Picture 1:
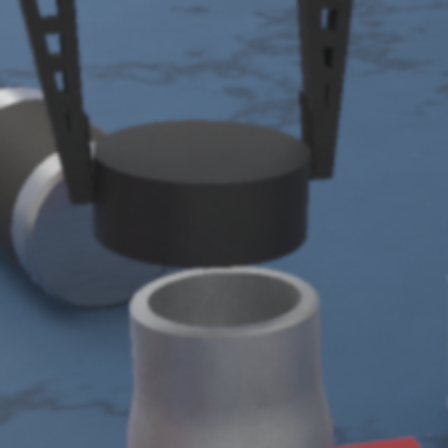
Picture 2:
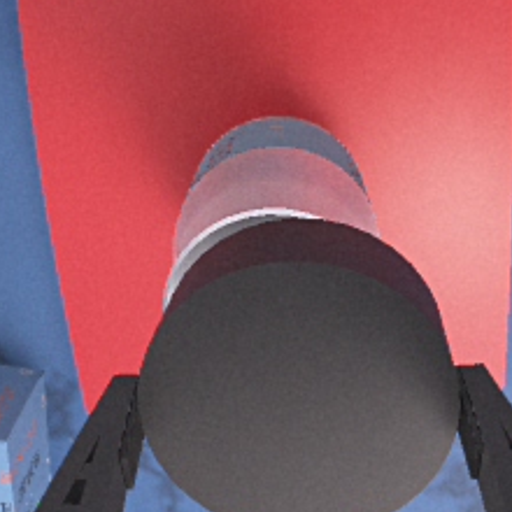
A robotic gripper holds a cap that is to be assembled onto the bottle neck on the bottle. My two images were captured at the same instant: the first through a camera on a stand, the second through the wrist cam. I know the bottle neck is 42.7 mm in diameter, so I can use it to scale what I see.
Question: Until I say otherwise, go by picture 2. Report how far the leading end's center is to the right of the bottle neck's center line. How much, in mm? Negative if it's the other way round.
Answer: 5
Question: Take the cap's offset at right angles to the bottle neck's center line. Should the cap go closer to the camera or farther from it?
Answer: Farther
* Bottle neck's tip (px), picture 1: (224, 298)
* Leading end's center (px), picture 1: (199, 232)
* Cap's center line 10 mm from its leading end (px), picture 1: (200, 189)
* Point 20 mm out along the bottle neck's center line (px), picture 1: (220, 214)
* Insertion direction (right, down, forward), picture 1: [0.06, 0.95, 0.31]
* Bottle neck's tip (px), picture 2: (274, 317)
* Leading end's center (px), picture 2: (303, 352)
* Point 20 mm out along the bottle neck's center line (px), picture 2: (272, 371)
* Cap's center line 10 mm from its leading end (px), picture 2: (300, 382)
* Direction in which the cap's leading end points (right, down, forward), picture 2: [0.05, -0.37, 0.93]
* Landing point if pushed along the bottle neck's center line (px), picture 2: (301, 309)
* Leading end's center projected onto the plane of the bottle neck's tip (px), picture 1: (203, 303)
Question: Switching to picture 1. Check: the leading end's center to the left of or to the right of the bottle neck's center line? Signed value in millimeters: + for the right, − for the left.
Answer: -5
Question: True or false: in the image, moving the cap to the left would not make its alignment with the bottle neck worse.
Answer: False
